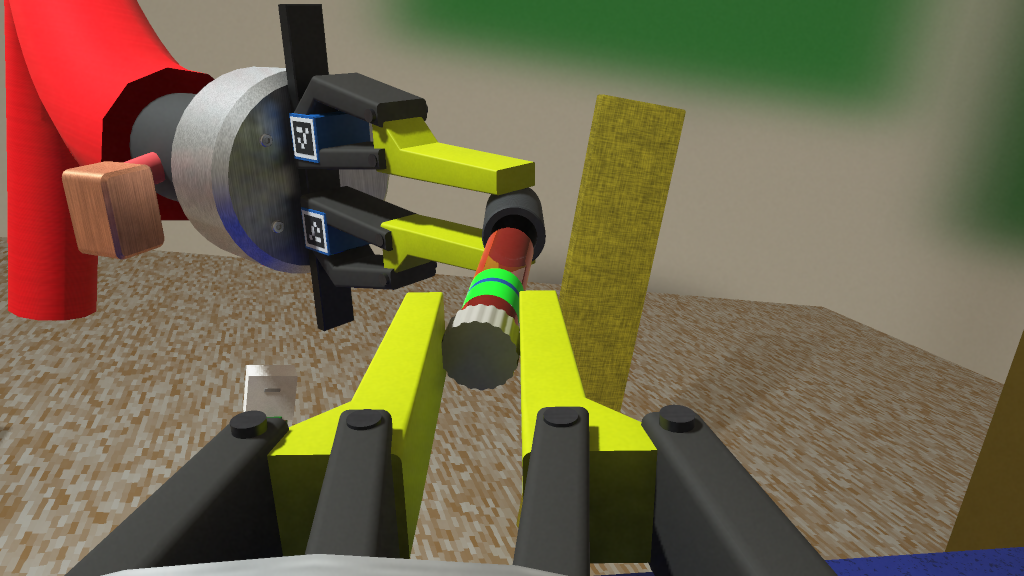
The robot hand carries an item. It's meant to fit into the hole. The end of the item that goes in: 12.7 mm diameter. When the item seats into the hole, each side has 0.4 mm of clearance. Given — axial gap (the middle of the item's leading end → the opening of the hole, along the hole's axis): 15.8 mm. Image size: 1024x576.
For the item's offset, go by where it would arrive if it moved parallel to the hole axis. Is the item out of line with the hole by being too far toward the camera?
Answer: Yes
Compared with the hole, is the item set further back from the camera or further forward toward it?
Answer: Further forward
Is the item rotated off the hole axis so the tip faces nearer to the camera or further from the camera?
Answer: Nearer
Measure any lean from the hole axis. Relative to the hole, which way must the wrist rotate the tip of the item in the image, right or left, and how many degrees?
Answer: Left, 6 degrees
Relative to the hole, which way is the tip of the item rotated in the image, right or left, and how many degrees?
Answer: Right, 6 degrees
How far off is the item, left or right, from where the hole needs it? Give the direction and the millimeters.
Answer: 1 mm left
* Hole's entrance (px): (513, 237)
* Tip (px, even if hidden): (510, 248)
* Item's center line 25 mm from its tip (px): (498, 289)
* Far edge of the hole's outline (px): (513, 259)
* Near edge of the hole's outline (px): (514, 214)
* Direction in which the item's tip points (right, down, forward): [0.11, -0.43, 0.89]
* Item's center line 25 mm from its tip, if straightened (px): (509, 280)
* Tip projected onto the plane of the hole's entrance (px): (510, 232)
